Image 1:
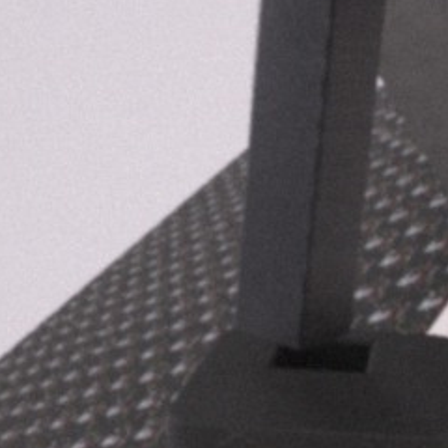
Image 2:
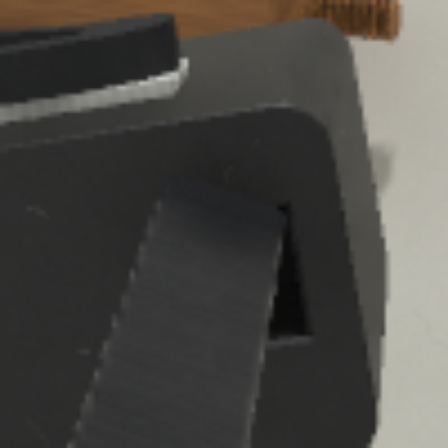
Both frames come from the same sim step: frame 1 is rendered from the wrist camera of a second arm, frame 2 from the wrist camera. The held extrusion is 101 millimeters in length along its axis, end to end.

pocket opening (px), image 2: (231, 281)
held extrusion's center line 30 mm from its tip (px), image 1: (317, 64)
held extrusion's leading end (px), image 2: (207, 249)

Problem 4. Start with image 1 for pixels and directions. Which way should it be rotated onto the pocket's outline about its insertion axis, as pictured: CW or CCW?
CCW
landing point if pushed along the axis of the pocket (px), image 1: (293, 355)
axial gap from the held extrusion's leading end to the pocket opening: 3 mm
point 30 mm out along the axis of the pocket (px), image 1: (327, 91)
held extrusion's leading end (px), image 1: (293, 329)
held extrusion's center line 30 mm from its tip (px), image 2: (171, 384)
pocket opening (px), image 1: (324, 353)
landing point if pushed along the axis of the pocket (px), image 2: (210, 241)

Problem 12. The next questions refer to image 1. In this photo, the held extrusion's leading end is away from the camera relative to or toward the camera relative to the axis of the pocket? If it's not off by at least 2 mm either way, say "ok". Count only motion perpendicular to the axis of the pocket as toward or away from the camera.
ok
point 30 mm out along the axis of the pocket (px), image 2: (196, 383)

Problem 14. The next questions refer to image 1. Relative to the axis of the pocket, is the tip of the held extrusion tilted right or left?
left

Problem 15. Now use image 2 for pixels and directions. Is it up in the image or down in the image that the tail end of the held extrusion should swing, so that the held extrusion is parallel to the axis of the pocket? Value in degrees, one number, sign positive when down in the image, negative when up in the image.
-4.8

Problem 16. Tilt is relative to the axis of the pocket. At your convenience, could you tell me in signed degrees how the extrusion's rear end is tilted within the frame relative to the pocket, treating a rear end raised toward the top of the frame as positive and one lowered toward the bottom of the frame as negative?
-4.8°

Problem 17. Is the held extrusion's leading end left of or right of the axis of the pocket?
left

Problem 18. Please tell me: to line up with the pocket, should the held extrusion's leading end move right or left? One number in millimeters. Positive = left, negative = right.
-2
